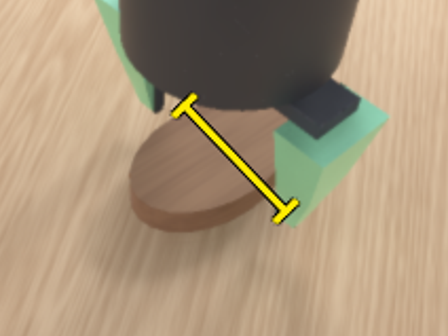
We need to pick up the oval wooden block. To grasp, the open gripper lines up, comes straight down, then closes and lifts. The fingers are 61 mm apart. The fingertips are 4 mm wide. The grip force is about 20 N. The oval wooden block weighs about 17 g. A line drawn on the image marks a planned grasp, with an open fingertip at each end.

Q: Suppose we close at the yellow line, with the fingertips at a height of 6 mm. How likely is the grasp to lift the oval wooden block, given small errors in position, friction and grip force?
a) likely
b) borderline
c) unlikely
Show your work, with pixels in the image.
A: Open fingertips: [184, 105] and [285, 211]
Way in: clear.
The fingers overlap it by 7 mm from their tips.
Width at the pads: 41 mm
Once gripped, the pads press on it about 5° from head-on.
Weight: about 17 g
Center of mass: [211, 162], 9 mm horizontally from the middle of where it's gripped
The pads can hold that.
Answer: a
